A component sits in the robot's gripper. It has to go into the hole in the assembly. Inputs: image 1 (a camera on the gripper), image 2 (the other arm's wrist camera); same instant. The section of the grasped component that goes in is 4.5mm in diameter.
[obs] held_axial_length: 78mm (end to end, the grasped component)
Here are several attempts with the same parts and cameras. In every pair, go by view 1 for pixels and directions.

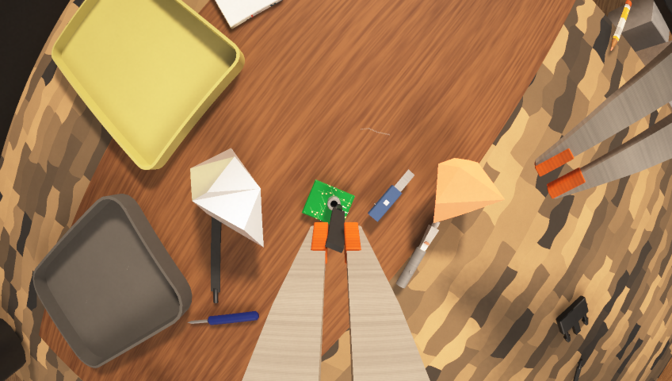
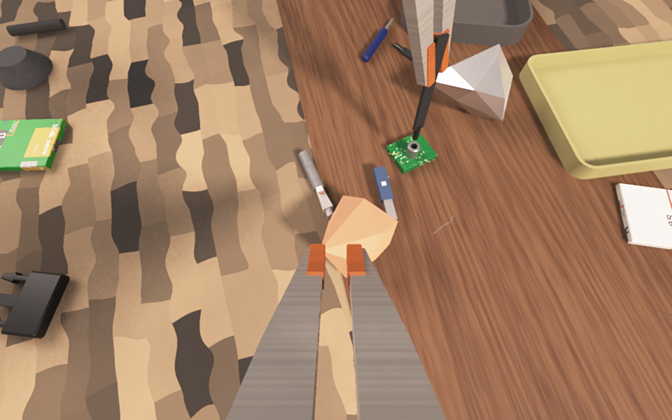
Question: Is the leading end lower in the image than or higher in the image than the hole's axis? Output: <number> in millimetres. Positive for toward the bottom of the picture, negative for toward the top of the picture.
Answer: 0.5

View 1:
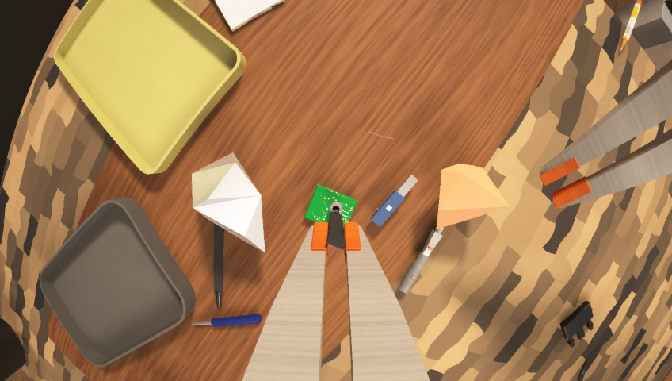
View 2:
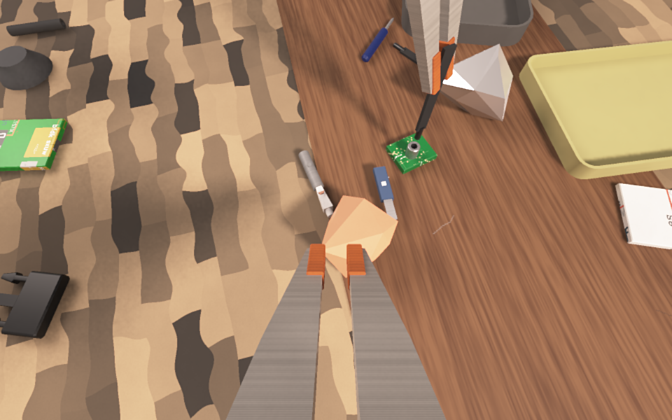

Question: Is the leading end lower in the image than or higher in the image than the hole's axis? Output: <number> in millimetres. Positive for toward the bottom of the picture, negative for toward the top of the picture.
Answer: 0.0

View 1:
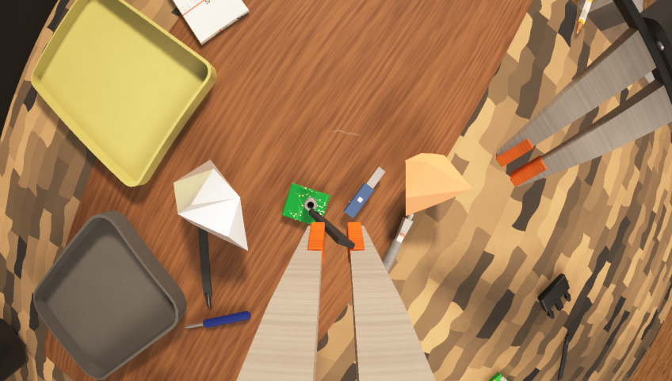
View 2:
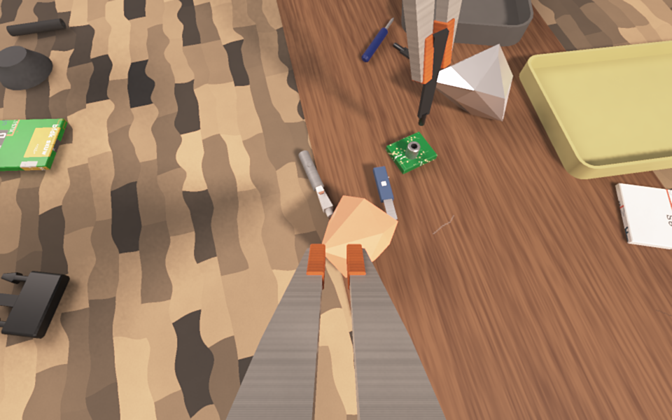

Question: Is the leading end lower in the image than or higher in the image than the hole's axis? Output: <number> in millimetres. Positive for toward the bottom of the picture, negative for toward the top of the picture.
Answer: 0.2

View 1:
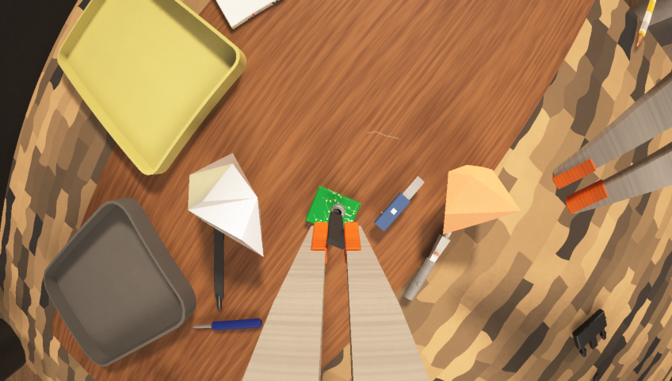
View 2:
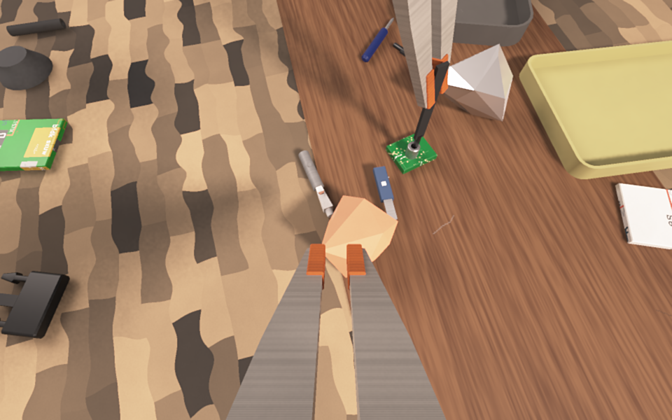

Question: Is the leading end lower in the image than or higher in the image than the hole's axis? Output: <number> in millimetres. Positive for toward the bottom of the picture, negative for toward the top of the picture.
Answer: -0.5
